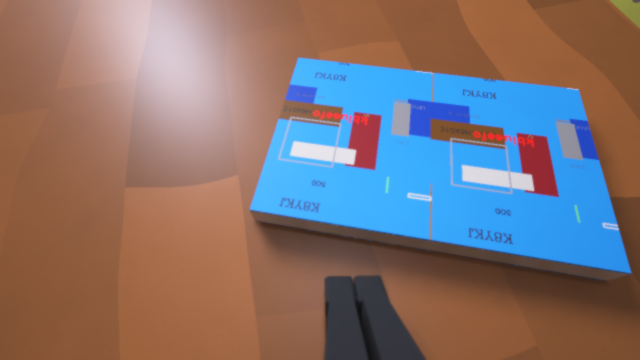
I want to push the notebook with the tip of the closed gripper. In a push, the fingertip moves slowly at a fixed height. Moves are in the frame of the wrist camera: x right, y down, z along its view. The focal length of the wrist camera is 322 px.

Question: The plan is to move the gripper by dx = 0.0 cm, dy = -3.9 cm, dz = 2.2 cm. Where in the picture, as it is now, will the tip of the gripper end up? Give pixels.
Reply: (348, 185)

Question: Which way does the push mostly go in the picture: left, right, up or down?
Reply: up

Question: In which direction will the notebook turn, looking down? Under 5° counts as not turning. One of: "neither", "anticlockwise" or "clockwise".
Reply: clockwise

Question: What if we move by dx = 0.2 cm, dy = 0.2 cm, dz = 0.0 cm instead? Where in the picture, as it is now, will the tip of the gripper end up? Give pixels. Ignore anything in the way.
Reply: (359, 300)

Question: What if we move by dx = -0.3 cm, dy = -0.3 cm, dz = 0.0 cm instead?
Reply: (344, 285)

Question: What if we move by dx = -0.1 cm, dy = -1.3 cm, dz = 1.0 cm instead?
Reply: (347, 253)

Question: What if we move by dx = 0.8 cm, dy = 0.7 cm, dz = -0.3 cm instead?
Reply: (376, 317)
